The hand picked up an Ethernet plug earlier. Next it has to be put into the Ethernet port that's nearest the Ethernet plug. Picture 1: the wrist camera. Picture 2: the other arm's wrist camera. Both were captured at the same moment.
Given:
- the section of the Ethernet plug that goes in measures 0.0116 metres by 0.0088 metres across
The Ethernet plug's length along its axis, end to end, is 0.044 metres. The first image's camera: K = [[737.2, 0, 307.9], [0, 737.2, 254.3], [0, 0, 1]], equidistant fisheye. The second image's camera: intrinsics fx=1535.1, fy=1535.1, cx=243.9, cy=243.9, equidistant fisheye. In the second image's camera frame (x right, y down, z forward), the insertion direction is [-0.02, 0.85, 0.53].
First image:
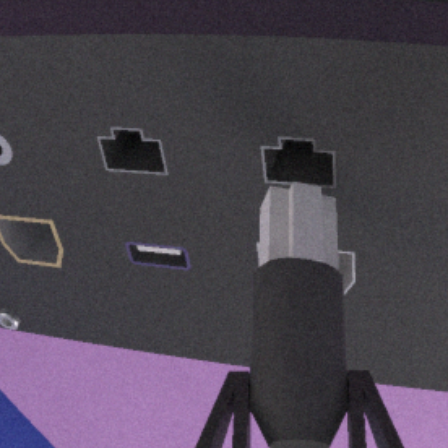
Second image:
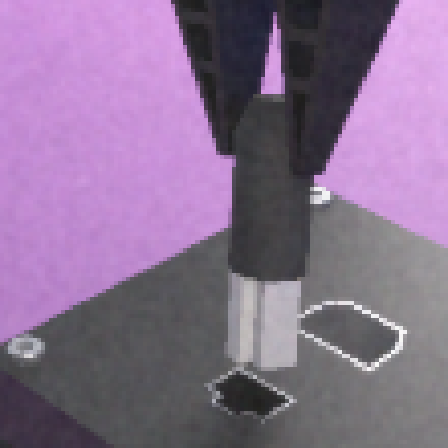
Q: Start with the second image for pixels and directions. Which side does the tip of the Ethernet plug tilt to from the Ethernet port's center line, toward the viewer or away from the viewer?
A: toward

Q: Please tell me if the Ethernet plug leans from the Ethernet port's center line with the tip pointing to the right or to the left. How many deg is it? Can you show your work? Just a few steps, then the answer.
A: Tip at [262, 358]
30 mm back along its center line: [272, 181]
If it were straight, that would be at [268, 202]
The difference has a component of 3.9 px to the right
At about 6.32 px/mm, that's 3.9 / 6.32 = 0.6 mm
Its rear end leans asin(0.6 / 30) = 1° that way, so its tip points to the left
So: left, 1°

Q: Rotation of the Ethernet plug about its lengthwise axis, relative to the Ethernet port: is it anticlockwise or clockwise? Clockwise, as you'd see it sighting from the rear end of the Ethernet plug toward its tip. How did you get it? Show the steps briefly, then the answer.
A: Across its tip, its midline runs from [238, 360] to [286, 355]
Matched to the Ethernet port, that would run from [244, 363] to [280, 352]
So it's rolled about 22° clockwise
So: clockwise

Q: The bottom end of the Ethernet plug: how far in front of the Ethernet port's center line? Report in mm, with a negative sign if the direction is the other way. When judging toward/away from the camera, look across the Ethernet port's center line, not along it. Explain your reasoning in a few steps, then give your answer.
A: The second image: tip at [262, 358], Ethernet port at [250, 393]
The first image: tip at [297, 201], Ethernet port at [298, 167]
Let g be the gap along the axis, d the offset away from the second image's camera, and s the offset to the right in the second image
s ≈ 1.9 mm
In the second image it looks 6.0 mm out along the axis: 0.79 g + 0.61 d = 6.0
In the first image it looks 1.8 mm across the axis (right is positive): 0.88 d - 0.48 s = 1.8
Solving: g = 5.2 mm, d = 3.1 mm
So: -3.1

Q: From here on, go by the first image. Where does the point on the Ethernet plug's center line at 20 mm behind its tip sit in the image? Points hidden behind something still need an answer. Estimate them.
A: [298, 303]

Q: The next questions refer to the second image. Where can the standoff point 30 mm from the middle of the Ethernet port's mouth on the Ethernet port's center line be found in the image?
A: [254, 240]

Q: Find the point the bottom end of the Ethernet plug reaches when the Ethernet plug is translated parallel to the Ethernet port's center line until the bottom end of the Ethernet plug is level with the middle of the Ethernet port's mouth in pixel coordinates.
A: [261, 383]

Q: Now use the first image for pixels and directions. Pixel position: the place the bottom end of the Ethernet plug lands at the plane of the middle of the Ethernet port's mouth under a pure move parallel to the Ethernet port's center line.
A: [303, 183]
